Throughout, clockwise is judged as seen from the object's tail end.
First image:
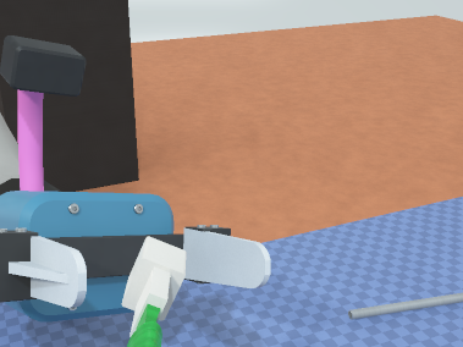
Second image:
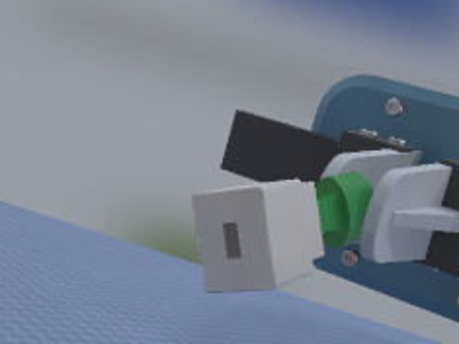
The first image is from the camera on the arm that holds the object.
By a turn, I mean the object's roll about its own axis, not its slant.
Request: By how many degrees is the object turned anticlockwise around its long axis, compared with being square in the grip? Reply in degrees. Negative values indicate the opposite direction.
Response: -24
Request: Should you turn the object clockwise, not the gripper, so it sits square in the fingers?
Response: no
